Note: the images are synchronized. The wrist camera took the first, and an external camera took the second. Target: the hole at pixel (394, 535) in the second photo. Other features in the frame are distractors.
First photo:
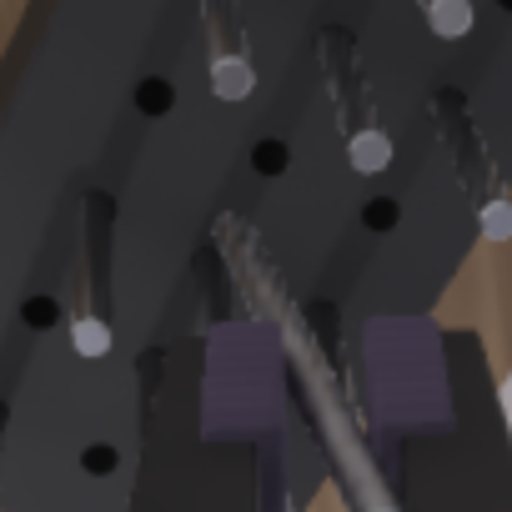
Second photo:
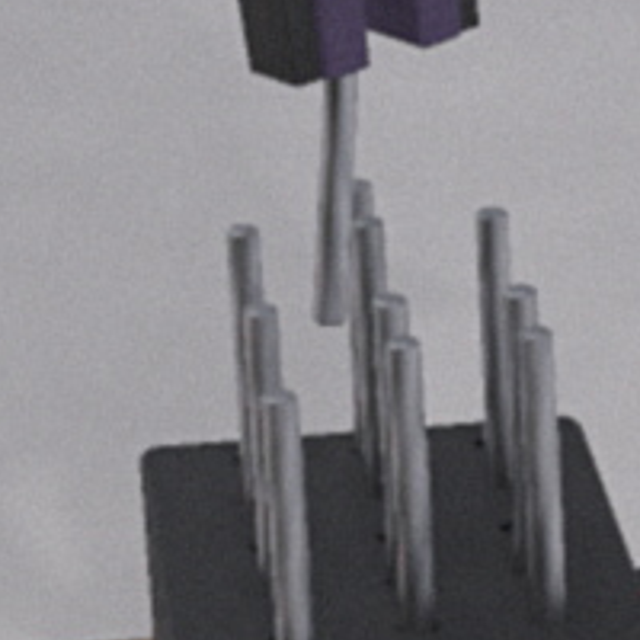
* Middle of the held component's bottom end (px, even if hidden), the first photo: (232, 228)
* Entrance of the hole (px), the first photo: (271, 158)
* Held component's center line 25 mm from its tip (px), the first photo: (283, 327)
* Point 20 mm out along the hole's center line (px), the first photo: (283, 223)
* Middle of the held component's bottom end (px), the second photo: (328, 323)
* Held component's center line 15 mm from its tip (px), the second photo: (335, 200)
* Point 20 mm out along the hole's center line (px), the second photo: (385, 379)
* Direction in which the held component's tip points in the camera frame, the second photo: [-0.08, 0.95, 0.31]
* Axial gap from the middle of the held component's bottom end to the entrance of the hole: 27.7 mm
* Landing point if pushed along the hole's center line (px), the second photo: (342, 540)
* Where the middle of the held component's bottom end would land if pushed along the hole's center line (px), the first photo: (220, 136)
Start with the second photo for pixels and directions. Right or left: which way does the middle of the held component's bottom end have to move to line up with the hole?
Right
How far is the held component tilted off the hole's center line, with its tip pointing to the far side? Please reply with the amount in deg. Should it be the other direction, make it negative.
-4.9
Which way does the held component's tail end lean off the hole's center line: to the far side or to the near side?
Far side
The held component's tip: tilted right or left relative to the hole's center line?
Left
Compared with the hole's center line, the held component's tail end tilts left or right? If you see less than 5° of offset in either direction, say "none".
Right
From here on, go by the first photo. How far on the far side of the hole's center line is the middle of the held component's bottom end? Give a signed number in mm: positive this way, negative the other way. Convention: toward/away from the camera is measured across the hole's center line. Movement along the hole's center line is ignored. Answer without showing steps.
-3.5
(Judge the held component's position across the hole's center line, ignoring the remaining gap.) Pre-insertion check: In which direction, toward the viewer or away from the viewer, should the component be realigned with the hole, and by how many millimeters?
Away from the viewer, 3.5 mm
